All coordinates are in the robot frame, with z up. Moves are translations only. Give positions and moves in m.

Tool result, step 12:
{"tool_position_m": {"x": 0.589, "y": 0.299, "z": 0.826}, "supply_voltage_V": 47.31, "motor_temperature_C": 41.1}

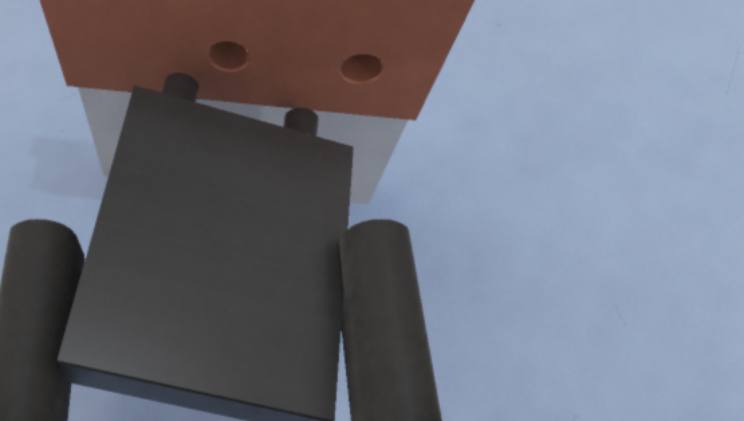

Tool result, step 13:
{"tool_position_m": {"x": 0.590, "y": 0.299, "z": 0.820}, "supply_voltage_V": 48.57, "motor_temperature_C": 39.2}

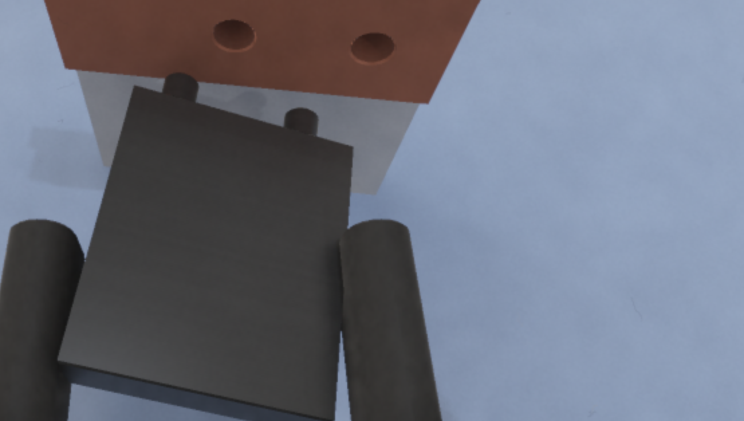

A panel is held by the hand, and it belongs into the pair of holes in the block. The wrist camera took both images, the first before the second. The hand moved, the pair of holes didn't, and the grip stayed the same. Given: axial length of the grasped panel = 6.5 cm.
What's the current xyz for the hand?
{"x": 0.590, "y": 0.299, "z": 0.820}
